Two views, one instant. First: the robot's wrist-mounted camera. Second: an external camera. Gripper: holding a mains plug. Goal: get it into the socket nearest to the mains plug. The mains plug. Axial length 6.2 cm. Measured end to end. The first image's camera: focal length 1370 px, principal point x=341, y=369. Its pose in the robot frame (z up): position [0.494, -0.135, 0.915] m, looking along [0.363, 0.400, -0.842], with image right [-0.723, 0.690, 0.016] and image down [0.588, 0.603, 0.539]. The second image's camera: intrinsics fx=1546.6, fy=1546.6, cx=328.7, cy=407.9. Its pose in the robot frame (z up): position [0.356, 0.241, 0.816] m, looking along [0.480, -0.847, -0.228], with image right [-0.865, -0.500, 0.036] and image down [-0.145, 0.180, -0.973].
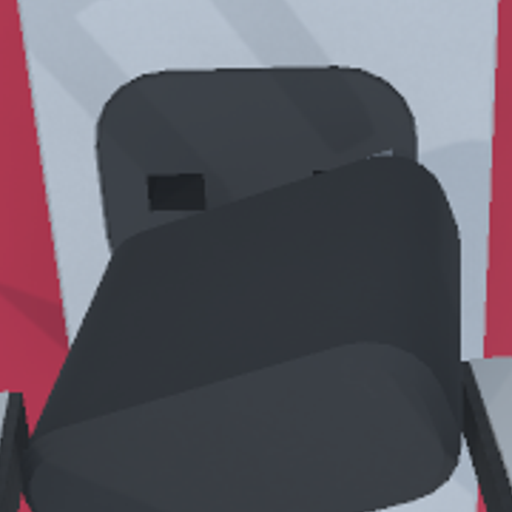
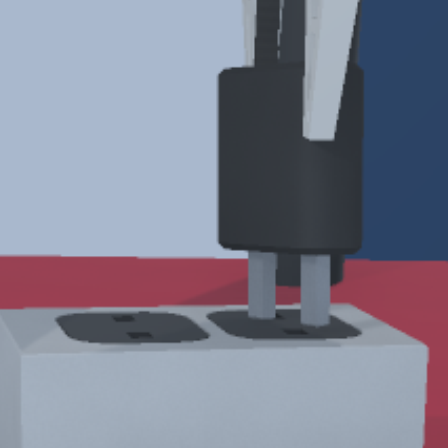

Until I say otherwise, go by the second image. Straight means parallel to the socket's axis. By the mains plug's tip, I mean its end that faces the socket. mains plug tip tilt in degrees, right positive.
2
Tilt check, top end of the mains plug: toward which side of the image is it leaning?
Left
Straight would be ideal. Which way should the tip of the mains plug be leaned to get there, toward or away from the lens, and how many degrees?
Away from the lens, 5°
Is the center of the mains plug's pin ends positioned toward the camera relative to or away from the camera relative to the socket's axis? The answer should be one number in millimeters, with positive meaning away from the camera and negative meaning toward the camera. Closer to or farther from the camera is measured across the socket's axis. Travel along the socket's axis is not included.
-5
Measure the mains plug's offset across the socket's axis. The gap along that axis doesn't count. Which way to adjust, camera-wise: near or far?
Far.
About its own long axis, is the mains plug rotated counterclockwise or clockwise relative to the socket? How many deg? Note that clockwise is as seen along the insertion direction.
counterclockwise, 20 deg
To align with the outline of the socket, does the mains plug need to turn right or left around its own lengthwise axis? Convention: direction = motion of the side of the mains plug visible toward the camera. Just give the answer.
left
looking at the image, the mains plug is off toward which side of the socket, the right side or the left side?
the right side
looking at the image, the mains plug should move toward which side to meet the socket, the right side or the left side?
the left side
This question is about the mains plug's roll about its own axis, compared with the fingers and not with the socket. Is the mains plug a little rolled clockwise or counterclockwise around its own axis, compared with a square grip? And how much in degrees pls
counterclockwise, 20 deg
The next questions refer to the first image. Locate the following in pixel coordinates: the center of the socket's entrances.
x=259, y=190
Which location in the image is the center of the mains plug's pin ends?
x=296, y=194
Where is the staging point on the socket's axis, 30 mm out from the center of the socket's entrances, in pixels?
x=250, y=302
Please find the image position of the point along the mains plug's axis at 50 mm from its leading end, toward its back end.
x=248, y=407
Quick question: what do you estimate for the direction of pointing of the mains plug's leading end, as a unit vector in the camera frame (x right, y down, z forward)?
[0.07, -0.54, 0.84]
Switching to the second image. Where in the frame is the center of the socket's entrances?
x=282, y=323
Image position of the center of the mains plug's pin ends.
x=287, y=321
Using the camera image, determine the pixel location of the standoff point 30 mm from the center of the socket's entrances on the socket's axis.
x=286, y=202
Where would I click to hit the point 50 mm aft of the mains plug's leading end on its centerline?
x=288, y=115
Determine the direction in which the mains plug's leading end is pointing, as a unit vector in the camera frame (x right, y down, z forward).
[-0.01, 0.99, 0.15]
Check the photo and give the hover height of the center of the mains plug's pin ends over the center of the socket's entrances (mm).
1 mm
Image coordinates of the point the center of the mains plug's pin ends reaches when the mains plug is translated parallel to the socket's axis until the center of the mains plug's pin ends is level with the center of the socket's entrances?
x=287, y=327
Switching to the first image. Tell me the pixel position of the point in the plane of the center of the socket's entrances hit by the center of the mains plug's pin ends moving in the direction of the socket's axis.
x=296, y=190
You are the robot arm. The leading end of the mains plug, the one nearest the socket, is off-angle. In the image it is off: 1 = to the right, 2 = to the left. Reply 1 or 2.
1
